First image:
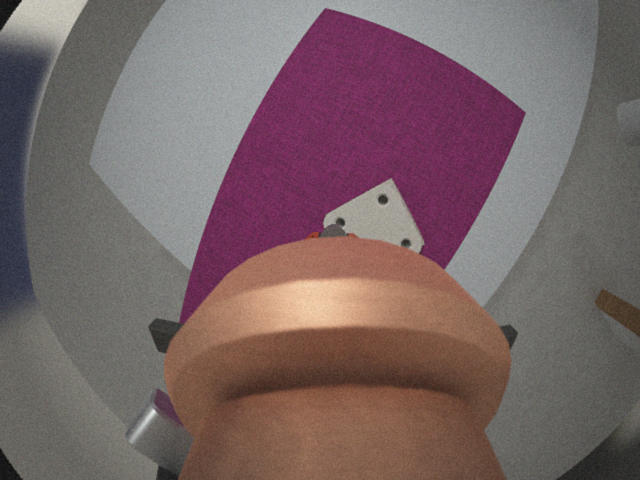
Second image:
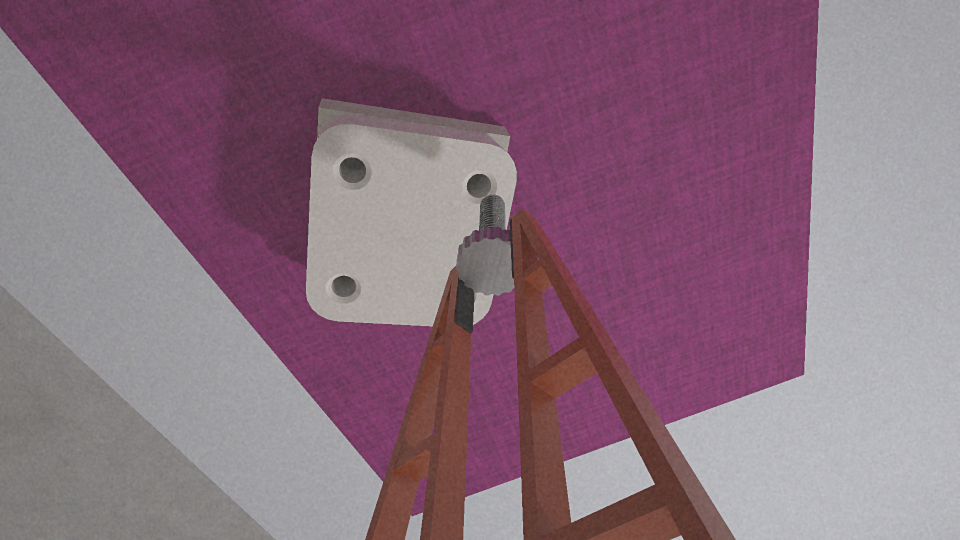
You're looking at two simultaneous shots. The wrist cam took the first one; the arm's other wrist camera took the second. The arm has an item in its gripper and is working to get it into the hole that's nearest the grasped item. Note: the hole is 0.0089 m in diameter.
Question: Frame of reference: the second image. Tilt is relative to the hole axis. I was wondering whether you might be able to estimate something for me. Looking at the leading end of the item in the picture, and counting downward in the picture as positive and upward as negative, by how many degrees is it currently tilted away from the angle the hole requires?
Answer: -12°
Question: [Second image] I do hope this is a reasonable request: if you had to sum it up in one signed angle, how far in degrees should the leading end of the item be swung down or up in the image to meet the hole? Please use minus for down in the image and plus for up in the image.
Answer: -12°
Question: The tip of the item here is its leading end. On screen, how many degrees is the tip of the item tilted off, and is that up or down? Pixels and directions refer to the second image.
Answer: 12°, up
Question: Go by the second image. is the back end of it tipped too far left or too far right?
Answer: left
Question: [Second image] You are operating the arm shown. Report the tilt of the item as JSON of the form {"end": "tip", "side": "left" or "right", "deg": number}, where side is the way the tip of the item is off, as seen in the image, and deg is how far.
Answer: {"end": "tip", "side": "right", "deg": 12}
